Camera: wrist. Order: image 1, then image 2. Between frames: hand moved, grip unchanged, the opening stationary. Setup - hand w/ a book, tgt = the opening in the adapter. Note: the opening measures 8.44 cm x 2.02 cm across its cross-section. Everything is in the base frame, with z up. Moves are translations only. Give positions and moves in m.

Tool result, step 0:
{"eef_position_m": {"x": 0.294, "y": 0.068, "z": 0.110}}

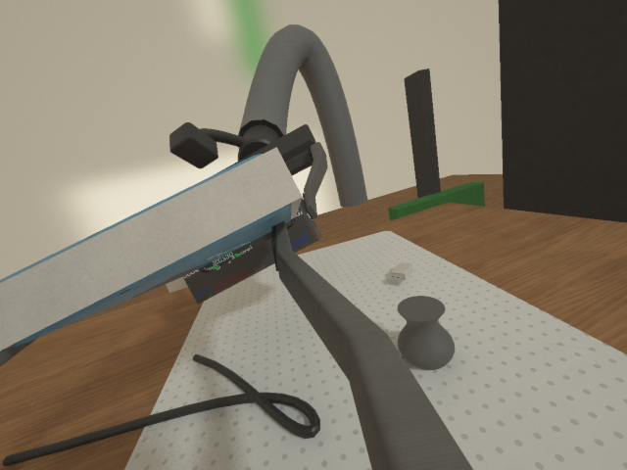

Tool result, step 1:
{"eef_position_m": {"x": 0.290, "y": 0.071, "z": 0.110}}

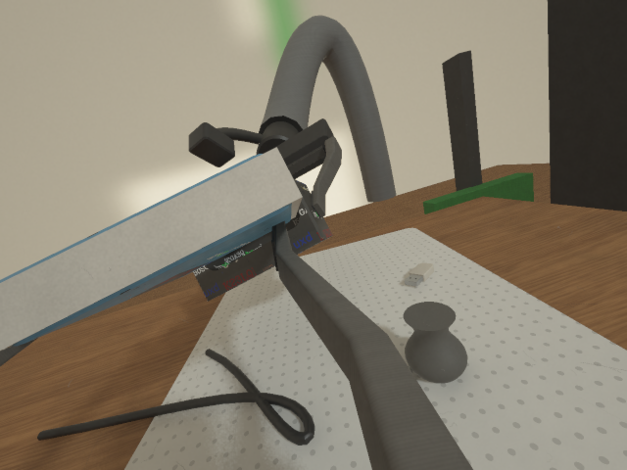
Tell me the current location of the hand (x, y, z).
{"x": 0.290, "y": 0.071, "z": 0.110}

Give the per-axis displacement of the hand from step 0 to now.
{"x": -0.004, "y": 0.003, "z": 0.000}
